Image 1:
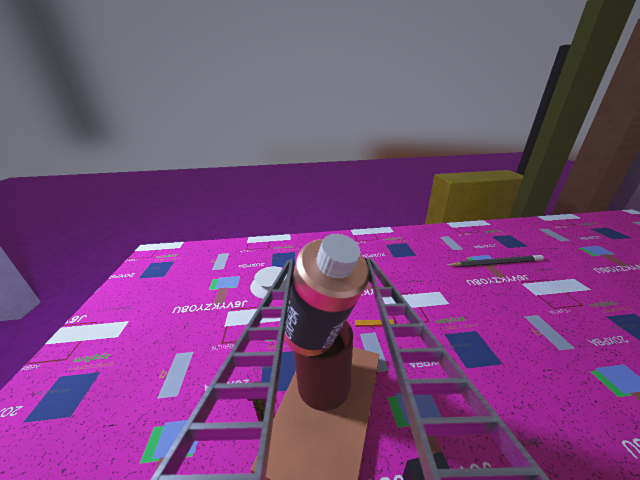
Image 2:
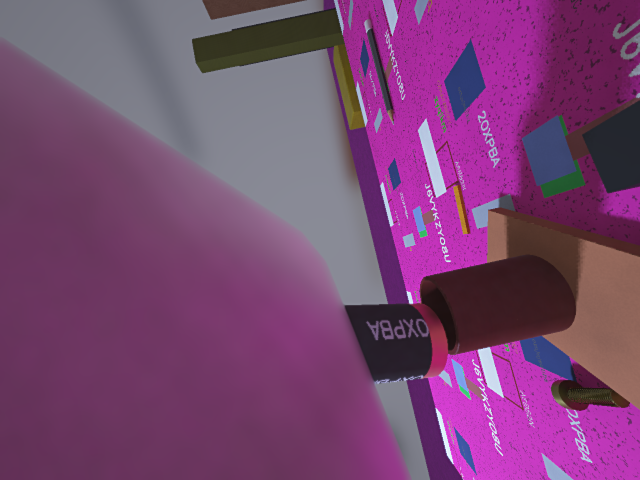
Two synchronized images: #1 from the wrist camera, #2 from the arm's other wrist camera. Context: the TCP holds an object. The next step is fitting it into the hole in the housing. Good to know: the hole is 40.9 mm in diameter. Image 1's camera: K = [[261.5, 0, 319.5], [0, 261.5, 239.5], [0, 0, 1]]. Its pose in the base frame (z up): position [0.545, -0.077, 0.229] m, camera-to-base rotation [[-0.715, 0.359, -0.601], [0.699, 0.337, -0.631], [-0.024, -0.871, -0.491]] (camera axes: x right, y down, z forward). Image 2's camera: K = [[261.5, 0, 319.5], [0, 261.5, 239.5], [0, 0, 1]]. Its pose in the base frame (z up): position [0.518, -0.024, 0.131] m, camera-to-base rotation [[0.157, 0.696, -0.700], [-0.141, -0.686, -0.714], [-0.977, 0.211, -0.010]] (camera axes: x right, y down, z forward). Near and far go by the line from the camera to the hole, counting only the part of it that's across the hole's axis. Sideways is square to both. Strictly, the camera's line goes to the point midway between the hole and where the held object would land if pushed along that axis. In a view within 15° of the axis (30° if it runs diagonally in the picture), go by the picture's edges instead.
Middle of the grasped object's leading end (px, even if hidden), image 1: (308, 328)
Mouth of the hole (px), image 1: (322, 333)
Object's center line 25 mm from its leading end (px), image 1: (315, 311)
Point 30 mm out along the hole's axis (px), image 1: (321, 303)
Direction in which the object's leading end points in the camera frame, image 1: [-0.22, 0.70, 0.68]
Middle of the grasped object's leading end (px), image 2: (425, 338)
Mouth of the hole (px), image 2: (436, 314)
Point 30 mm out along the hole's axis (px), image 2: (387, 325)
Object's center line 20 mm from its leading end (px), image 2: (394, 340)
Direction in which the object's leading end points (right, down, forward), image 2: [0.96, 0.04, 0.26]
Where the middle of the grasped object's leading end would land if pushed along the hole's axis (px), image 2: (444, 334)
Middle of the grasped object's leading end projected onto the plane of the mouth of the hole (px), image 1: (309, 339)
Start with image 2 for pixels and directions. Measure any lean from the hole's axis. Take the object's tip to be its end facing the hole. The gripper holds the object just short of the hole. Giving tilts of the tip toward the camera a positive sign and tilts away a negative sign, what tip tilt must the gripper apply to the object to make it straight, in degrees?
+19°
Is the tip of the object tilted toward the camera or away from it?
away
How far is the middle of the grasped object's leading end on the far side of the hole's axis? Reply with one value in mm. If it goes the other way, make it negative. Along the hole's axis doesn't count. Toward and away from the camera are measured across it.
-1
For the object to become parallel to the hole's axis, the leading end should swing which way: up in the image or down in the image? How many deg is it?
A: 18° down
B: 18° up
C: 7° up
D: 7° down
C
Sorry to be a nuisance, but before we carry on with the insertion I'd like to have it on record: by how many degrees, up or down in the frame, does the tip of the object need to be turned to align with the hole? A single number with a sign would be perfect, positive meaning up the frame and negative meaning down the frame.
+7°
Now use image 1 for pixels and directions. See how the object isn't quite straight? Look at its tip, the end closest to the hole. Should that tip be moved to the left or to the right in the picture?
Right
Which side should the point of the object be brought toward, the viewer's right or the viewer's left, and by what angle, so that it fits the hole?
The viewer's right, 13°
